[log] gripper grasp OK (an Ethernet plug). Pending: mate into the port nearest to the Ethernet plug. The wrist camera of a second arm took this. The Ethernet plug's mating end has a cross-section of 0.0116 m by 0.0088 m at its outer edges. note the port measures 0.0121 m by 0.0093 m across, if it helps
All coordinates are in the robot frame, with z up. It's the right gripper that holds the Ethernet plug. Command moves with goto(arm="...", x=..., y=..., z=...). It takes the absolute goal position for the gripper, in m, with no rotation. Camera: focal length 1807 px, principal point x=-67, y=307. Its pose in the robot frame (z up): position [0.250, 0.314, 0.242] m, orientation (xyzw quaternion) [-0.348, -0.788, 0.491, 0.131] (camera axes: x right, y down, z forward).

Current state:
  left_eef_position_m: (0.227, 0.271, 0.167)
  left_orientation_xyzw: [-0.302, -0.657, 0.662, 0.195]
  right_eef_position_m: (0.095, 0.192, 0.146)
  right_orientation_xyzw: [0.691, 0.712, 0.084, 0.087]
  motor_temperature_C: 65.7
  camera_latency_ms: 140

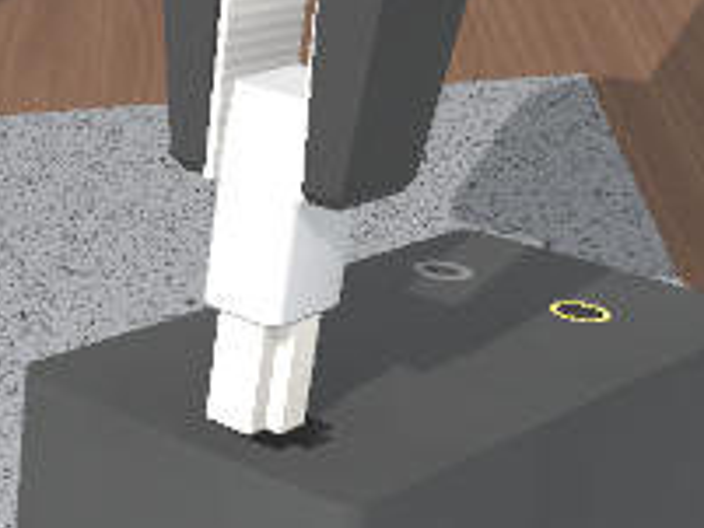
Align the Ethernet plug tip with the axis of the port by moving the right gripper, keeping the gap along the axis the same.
goto(arm="right", x=0.095, y=0.197, z=0.146)
